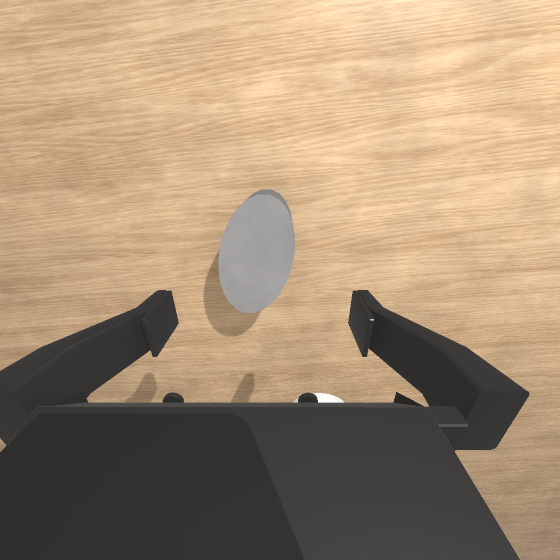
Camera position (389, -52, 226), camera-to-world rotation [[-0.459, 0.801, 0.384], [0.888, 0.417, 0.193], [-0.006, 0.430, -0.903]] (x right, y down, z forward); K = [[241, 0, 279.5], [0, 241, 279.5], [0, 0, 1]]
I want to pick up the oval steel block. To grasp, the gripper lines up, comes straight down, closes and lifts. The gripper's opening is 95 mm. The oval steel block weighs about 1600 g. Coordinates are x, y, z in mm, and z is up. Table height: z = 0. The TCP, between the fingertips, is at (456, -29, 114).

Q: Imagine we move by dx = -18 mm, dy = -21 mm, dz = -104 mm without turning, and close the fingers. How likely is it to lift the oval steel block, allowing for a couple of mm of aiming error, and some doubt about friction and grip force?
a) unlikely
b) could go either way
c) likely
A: b
